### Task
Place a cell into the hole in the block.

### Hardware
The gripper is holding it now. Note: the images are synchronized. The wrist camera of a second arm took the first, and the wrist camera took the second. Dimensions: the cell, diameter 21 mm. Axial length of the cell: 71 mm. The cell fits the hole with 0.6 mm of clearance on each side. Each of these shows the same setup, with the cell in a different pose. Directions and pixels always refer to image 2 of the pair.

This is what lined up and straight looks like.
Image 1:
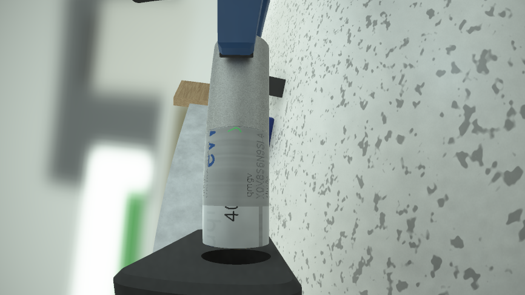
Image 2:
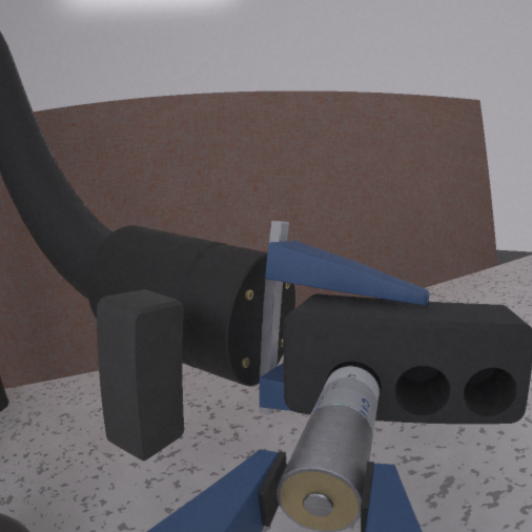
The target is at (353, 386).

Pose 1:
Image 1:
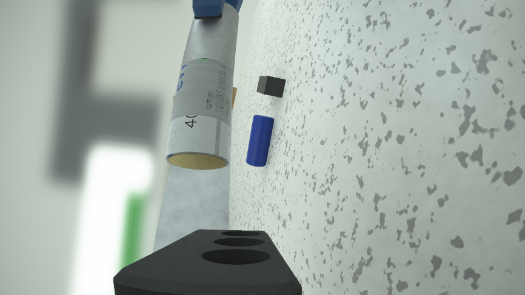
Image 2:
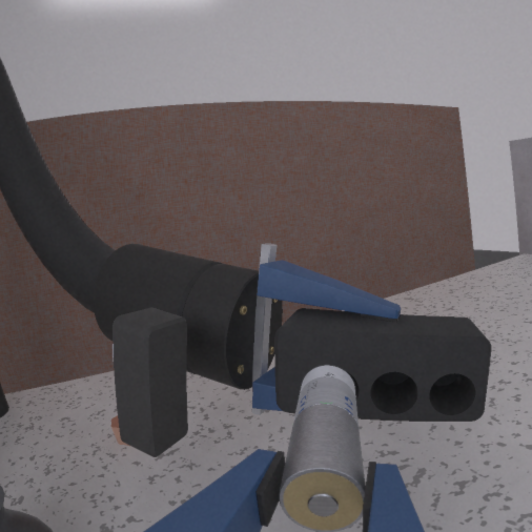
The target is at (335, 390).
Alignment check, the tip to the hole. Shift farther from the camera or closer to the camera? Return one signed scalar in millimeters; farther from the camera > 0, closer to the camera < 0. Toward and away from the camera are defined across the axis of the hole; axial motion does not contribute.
+12.8
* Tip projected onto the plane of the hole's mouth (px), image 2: (336, 364)

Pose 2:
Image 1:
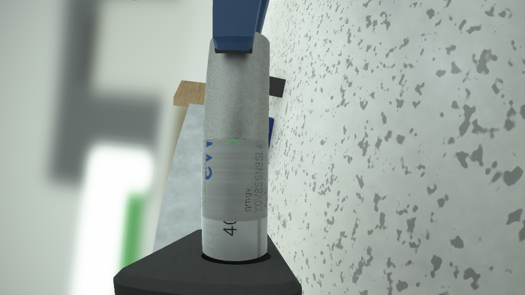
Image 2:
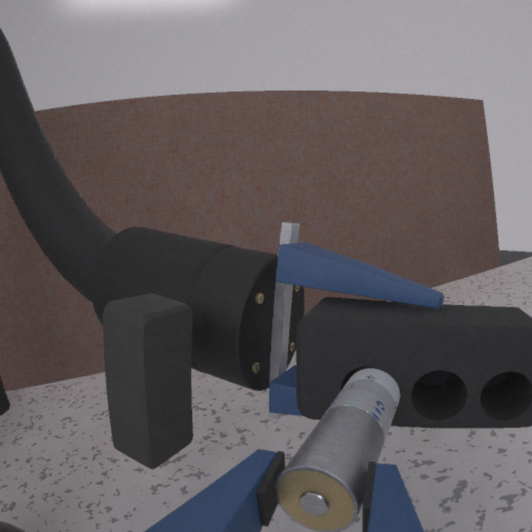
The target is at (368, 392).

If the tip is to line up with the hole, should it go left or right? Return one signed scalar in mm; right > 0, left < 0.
-1.7

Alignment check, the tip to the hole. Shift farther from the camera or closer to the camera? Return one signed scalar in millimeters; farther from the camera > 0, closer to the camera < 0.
+0.7
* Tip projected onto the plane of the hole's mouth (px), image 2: (373, 391)

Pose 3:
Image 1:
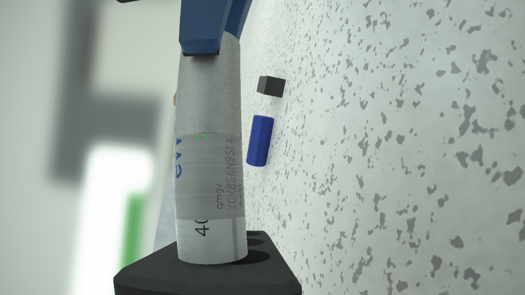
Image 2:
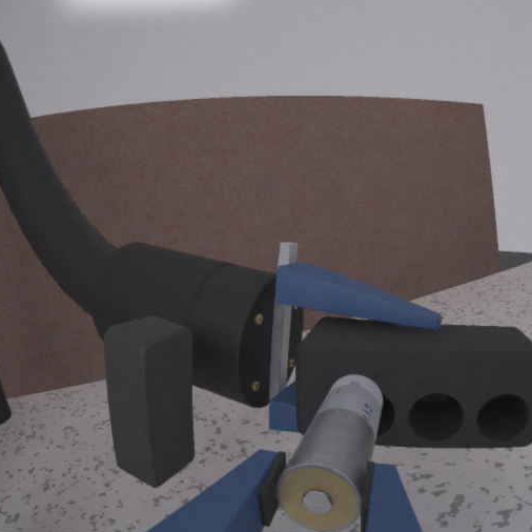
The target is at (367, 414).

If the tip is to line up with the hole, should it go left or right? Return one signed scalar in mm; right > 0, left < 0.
+5.6

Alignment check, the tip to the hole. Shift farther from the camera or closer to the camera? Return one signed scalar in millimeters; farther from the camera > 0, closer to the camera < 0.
+5.9

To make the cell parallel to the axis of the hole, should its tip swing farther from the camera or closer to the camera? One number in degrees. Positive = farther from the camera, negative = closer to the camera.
-3
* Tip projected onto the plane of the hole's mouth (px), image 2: (356, 398)

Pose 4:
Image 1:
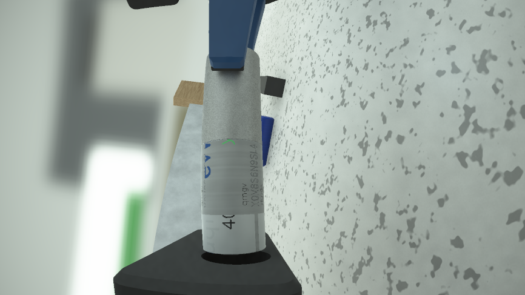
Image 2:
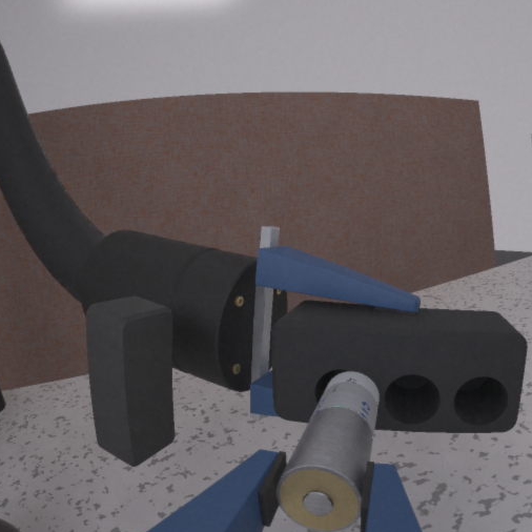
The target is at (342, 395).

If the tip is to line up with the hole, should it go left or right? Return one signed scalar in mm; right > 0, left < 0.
-3.9

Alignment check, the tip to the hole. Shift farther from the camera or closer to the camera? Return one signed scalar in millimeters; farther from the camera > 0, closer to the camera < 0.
+1.8

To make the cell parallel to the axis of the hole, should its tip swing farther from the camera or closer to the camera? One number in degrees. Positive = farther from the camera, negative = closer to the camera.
-2
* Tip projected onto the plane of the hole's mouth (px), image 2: (352, 394)
